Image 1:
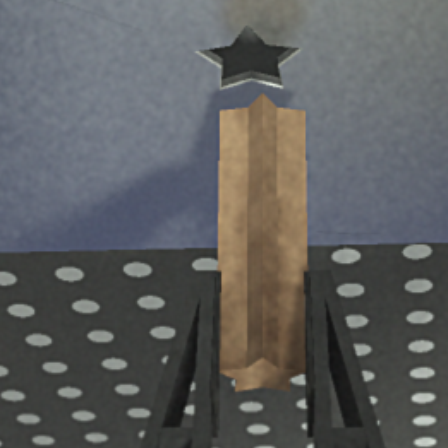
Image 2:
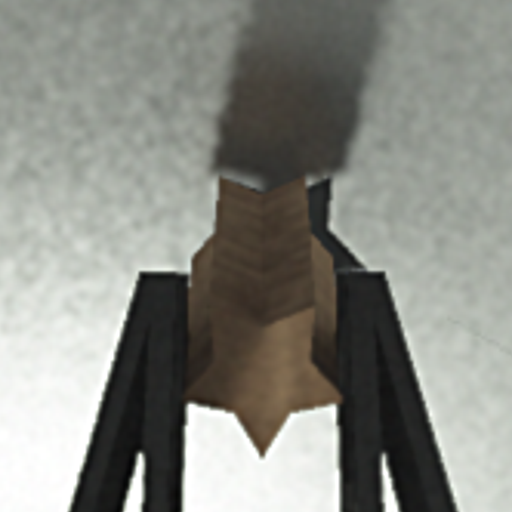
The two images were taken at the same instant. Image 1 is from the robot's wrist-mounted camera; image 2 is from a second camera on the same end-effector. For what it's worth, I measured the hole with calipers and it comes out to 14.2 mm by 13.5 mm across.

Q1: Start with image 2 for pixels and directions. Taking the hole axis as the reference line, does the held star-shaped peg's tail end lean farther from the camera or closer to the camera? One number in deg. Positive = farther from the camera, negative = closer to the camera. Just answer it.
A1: -3
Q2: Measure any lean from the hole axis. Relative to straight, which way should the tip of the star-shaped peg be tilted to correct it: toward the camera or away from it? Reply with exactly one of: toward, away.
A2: toward
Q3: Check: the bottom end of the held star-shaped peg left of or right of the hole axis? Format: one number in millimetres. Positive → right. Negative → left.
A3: -1.8
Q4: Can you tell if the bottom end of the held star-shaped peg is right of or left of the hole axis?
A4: left
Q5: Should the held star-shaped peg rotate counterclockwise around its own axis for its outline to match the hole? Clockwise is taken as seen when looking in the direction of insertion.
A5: yes
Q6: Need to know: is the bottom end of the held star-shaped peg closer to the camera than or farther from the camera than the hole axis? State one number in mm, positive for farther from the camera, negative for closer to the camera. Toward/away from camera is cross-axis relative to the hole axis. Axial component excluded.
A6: -3.4
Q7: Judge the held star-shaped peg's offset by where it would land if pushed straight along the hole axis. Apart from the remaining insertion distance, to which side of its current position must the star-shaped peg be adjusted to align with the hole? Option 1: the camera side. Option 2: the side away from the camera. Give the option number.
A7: 2
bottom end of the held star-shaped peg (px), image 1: (262, 118)
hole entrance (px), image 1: (249, 61)
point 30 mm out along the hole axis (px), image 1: (249, 243)
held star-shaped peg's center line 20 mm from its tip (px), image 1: (262, 243)
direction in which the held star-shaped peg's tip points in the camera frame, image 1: [0.00, -0.90, 0.44]
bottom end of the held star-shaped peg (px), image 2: (262, 233)
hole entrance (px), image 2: (282, 246)
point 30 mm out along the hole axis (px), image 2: (284, 364)
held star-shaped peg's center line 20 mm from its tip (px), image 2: (262, 298)
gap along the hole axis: 7.4 mm
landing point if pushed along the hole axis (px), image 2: (262, 208)
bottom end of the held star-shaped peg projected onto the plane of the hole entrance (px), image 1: (262, 76)
